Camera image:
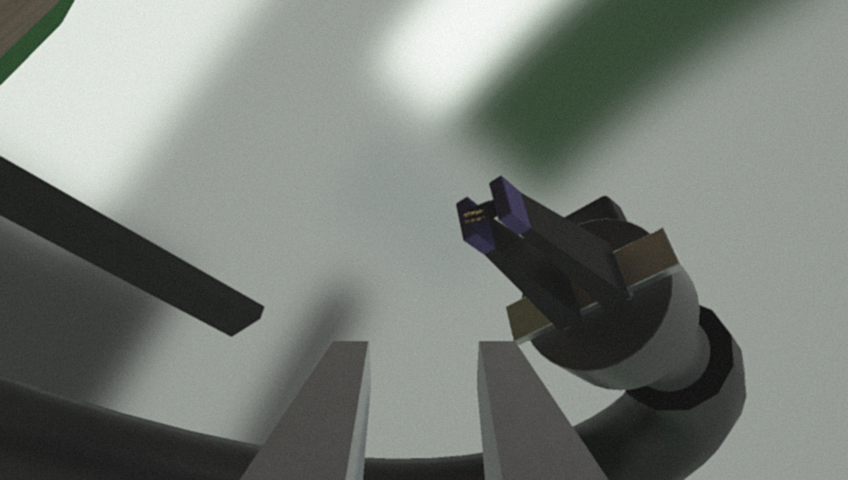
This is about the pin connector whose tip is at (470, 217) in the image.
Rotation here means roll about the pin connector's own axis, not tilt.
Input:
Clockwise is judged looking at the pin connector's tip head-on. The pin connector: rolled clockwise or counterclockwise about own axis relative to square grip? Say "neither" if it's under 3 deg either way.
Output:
Clockwise
